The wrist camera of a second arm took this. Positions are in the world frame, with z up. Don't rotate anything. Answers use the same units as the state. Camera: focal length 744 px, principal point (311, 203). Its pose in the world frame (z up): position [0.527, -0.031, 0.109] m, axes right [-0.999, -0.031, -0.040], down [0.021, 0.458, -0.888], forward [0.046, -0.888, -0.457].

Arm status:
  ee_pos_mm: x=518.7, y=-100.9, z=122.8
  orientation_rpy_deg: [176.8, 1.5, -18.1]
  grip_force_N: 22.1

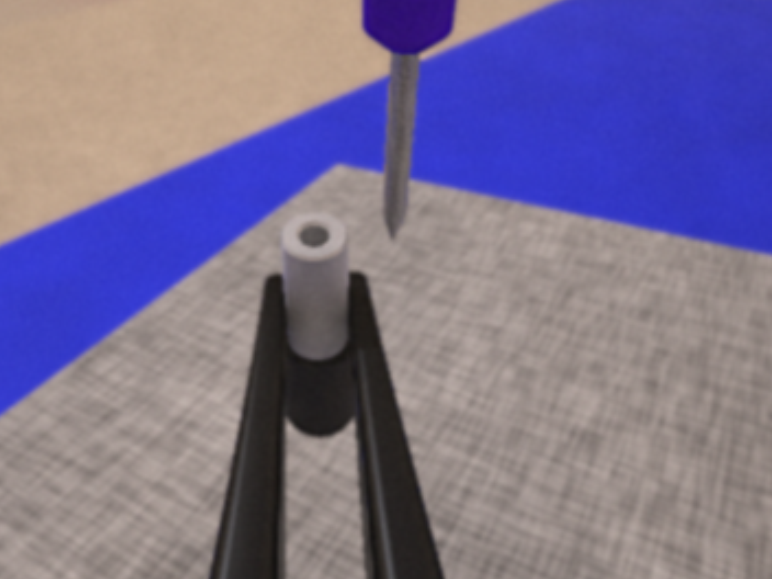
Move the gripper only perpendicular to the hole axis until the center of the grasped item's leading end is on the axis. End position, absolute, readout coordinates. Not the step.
x=529.4, y=-102.0, z=123.3
